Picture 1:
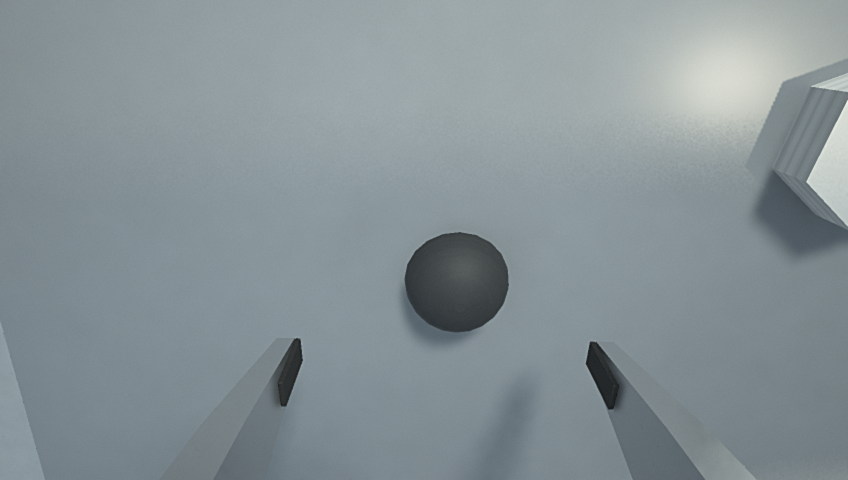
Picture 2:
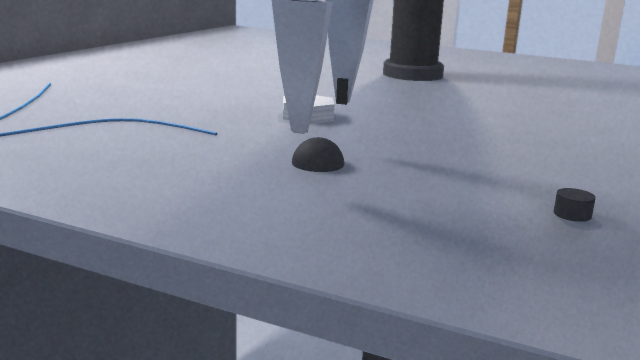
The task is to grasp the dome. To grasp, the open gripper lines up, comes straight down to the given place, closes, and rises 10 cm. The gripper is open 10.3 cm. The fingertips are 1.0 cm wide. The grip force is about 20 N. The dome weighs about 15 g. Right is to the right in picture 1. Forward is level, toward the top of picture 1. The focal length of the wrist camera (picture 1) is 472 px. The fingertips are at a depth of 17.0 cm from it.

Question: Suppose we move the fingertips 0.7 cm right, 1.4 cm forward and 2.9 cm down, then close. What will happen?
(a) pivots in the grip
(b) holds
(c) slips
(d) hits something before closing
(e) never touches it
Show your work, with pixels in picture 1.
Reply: Open fingertips: [333, 276] and [587, 279]
Their height above the table: 1.5 cm
Way in: clear.
The fingers overlap it by 0.8 cm from their tips.
They meet a corner or a slope.
That's too steep for friction to hold.
Answer: c

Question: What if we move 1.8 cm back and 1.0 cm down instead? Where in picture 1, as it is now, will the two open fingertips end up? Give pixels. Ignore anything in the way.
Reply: [312, 370] and [572, 373]

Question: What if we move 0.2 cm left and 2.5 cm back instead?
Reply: [302, 401] and [571, 404]

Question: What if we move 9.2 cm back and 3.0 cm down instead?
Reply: [335, 463] and [541, 465]

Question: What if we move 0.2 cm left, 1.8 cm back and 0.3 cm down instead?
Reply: [302, 383] and [572, 386]

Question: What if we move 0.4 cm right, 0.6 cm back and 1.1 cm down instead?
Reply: [321, 343] and [586, 346]

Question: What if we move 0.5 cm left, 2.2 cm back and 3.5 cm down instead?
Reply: [314, 340] and [544, 343]
